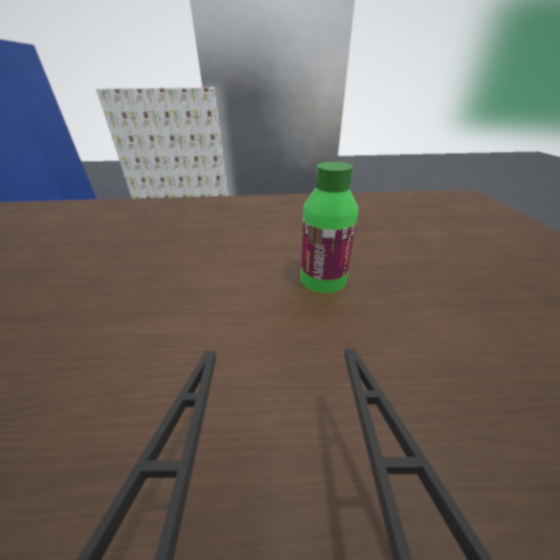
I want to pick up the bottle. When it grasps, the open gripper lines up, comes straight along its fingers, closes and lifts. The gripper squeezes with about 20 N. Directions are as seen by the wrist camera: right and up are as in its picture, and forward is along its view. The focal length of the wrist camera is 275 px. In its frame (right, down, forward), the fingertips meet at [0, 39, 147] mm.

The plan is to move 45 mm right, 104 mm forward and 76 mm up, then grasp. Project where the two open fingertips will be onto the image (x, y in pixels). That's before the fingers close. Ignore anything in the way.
[291, 240] and [366, 239]

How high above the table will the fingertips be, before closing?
48 mm

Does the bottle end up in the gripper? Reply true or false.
true
